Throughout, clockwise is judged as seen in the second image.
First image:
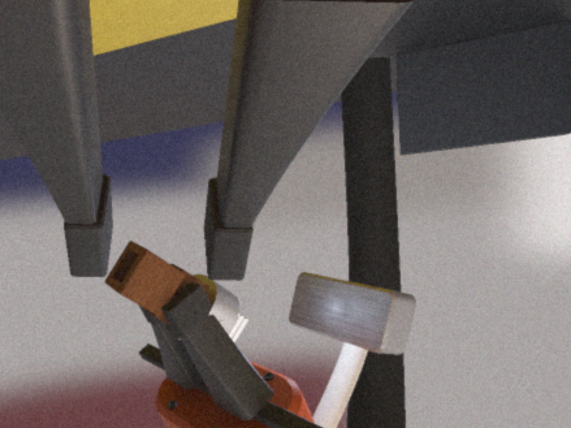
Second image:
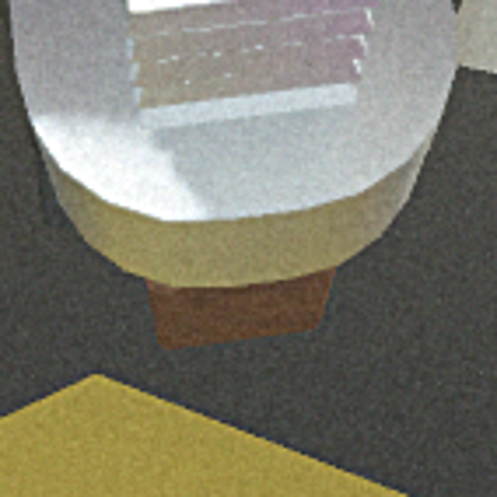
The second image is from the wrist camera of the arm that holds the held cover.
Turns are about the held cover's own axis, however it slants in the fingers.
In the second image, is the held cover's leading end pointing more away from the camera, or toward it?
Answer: away
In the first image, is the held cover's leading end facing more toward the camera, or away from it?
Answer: toward
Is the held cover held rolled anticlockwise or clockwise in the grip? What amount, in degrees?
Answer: anticlockwise, 9 deg
